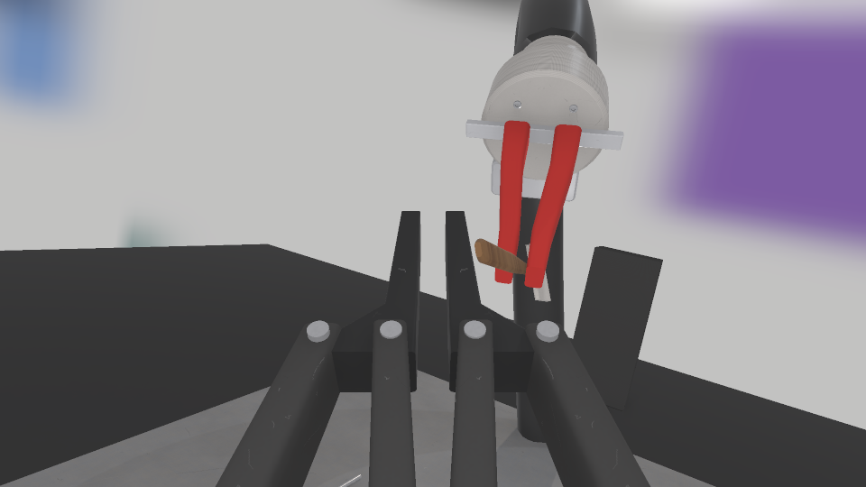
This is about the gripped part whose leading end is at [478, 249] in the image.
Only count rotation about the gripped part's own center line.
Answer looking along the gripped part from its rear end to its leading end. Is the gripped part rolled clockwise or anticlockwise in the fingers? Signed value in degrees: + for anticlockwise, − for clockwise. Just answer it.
-17.5
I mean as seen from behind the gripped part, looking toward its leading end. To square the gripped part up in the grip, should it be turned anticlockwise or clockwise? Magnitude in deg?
17.5 degrees anticlockwise
